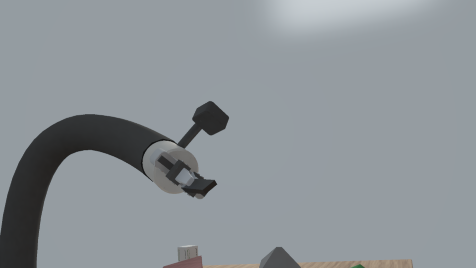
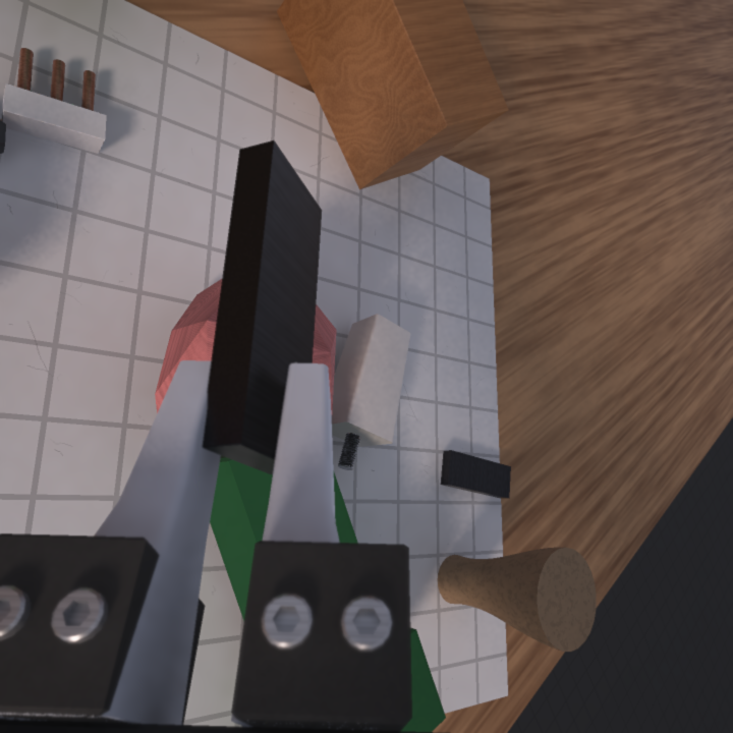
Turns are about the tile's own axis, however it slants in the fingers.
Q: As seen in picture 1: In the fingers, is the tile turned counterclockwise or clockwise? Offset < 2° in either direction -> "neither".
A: clockwise

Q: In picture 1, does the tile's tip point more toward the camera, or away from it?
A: toward

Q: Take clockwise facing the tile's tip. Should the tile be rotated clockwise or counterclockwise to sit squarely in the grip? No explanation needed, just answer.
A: counterclockwise

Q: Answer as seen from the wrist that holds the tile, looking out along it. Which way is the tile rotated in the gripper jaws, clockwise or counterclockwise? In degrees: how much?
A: counterclockwise, 20°

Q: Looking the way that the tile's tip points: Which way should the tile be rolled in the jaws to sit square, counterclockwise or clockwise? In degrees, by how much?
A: clockwise, 20°
